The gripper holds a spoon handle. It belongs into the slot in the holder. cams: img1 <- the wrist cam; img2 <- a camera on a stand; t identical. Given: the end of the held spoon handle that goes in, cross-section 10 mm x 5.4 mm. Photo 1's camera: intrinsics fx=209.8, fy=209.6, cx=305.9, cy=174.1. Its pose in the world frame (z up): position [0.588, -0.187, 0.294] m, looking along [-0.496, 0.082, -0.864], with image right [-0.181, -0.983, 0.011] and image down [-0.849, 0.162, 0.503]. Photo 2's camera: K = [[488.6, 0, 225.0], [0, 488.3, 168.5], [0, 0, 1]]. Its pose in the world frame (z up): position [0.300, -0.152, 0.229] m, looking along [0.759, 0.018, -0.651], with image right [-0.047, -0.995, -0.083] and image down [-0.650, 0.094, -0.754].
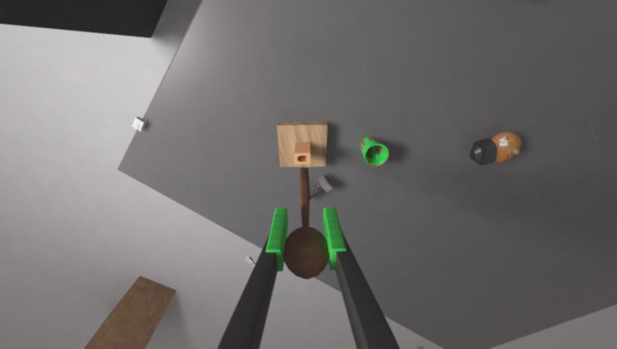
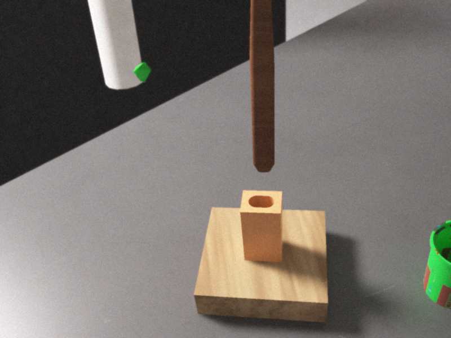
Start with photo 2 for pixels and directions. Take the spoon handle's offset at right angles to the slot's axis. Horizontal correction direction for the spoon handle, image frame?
left

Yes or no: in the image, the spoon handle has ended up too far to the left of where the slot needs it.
No

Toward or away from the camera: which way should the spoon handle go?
Away from the camera

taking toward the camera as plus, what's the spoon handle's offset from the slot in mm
+2 mm

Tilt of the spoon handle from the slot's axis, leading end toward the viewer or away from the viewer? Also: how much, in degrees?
7.1 degrees toward

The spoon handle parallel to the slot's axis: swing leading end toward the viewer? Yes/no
No
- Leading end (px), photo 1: (304, 168)
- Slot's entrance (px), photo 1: (302, 158)
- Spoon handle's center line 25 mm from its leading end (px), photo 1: (304, 177)
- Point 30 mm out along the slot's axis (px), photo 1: (302, 170)
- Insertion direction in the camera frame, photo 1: [-0.01, -0.50, 0.86]
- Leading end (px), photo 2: (263, 170)
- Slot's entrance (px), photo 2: (261, 201)
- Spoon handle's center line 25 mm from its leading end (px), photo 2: (263, 123)
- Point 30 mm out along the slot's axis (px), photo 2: (259, 155)
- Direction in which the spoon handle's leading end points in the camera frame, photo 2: [0.06, 0.83, 0.56]
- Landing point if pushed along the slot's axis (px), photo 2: (265, 204)
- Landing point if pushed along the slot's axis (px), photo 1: (304, 160)
